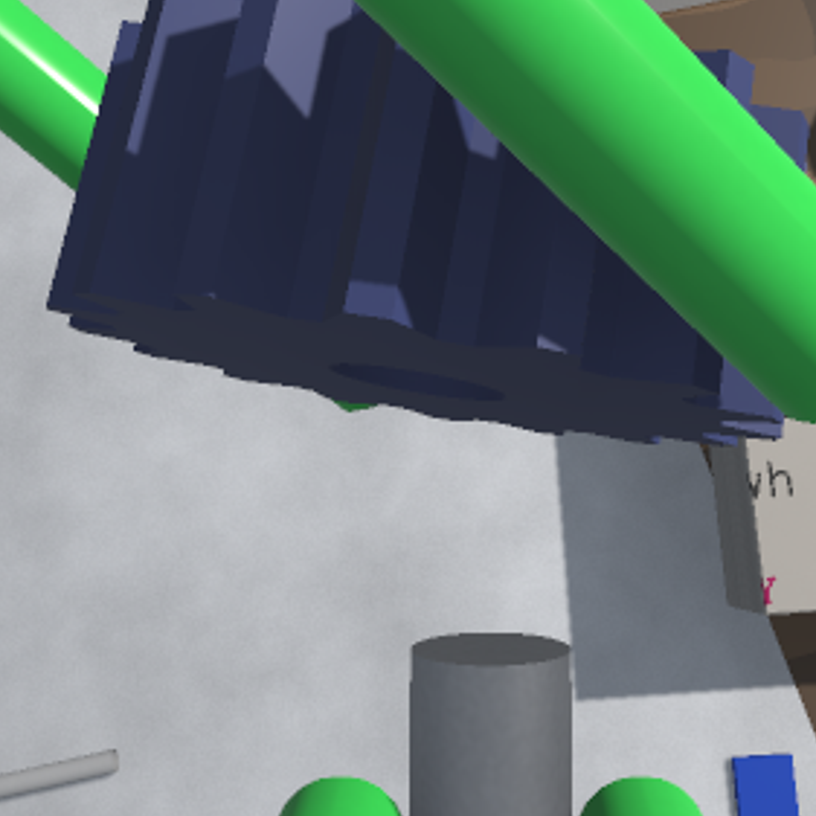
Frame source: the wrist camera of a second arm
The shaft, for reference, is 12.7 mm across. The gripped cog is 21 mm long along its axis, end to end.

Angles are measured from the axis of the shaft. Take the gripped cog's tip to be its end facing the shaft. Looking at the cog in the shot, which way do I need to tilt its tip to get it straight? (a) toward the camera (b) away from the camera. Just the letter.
b
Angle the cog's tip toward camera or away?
away
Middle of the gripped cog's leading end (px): (417, 382)
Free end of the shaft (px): (490, 648)
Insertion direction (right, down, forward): [0.00, 0.99, -0.16]
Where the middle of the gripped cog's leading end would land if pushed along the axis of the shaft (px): (414, 675)
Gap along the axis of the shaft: 20.6 mm
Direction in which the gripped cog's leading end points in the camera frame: [-0.16, 0.95, -0.27]
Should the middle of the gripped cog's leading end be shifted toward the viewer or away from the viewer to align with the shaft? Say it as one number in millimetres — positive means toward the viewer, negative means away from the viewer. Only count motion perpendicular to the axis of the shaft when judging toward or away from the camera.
-9.2
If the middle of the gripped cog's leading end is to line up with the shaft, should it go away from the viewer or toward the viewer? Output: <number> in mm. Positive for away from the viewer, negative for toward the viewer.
9.2
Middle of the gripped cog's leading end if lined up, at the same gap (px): (490, 384)
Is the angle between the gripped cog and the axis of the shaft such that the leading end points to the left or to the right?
Left
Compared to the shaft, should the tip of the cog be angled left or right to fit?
Right.
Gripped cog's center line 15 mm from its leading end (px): (451, 191)
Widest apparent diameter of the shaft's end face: 160 px
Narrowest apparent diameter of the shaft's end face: 34 px
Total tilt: 11°
